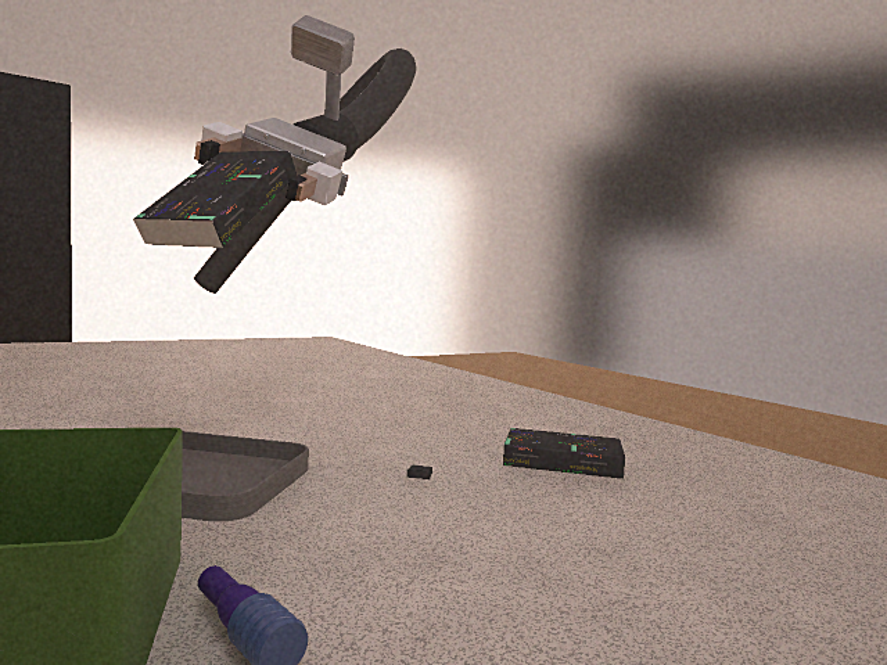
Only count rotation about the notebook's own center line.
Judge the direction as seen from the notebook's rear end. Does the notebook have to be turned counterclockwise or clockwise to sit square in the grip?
Counterclockwise
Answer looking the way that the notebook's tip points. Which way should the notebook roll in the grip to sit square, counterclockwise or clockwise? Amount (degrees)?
Counterclockwise, 23°
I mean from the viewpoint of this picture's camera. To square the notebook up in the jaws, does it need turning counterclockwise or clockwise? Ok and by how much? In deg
Clockwise, 23°
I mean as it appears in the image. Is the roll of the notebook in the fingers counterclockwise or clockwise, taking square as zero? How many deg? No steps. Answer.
Counterclockwise, 23°
